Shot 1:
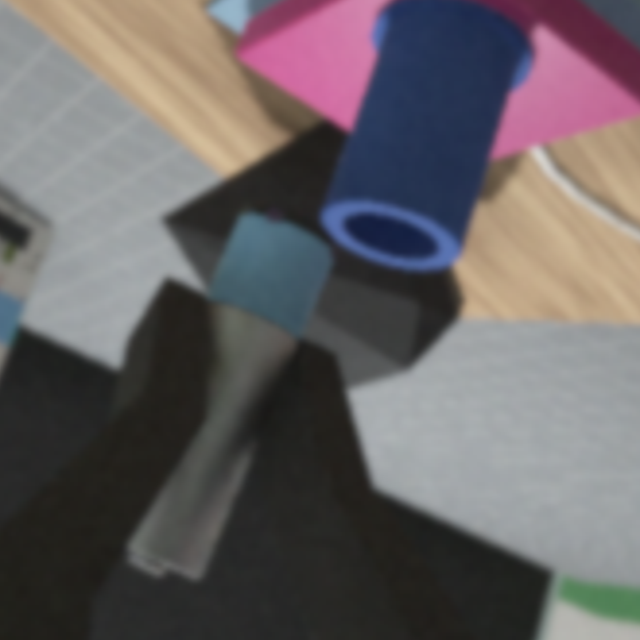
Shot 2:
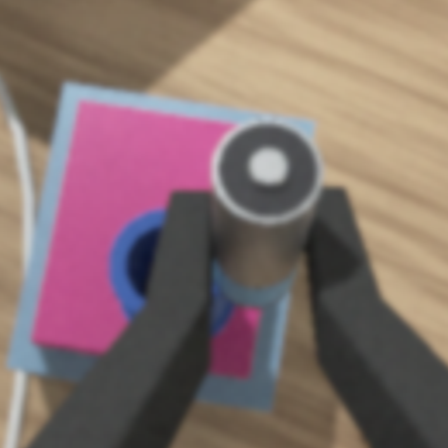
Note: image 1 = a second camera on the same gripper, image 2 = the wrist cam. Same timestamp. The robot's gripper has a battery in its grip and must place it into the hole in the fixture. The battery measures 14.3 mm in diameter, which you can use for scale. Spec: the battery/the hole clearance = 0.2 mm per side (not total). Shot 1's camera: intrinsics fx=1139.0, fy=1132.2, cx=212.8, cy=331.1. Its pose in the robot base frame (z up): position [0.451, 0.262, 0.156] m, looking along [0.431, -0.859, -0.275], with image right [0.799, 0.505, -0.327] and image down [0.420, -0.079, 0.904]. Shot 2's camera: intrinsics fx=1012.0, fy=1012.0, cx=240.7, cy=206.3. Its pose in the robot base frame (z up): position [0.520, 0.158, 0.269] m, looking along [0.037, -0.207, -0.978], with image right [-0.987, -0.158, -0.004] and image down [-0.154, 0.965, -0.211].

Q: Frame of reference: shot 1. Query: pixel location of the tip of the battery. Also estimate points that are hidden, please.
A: (292, 225)

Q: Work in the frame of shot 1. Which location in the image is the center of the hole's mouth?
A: (390, 236)

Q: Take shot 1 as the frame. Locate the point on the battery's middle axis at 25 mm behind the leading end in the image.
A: (222, 387)

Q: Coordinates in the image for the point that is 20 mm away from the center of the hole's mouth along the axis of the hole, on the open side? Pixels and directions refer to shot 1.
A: (350, 360)

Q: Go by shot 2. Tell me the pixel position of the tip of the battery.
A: (253, 269)

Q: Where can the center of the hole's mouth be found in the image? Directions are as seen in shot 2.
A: (166, 265)

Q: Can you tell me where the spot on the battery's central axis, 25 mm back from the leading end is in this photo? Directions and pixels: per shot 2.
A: (259, 227)

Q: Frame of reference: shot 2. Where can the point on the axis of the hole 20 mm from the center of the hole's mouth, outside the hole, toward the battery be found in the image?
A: (157, 246)

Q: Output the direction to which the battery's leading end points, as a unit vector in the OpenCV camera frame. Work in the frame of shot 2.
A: [-0.02, 0.31, 0.95]

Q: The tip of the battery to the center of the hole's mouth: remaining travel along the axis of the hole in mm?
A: 6 mm

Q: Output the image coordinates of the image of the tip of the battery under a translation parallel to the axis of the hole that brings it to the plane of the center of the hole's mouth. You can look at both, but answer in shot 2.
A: (253, 274)

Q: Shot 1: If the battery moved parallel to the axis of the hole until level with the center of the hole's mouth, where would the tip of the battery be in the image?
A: (305, 187)

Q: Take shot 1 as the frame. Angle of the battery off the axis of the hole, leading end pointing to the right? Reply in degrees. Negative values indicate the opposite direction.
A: 4

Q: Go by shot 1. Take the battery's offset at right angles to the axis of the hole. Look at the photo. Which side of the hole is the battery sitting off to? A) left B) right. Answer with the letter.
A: A

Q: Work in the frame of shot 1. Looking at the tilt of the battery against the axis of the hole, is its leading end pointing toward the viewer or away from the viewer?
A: toward

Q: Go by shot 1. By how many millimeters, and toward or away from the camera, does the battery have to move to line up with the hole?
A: 8 mm away from the camera.

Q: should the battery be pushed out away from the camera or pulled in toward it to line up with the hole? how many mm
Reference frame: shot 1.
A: pushed out away from the camera, 8 mm

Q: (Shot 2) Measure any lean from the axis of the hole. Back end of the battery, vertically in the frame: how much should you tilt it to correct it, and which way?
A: 6°, down

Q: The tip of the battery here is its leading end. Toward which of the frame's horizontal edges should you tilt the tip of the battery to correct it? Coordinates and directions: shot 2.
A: Toward the top edge
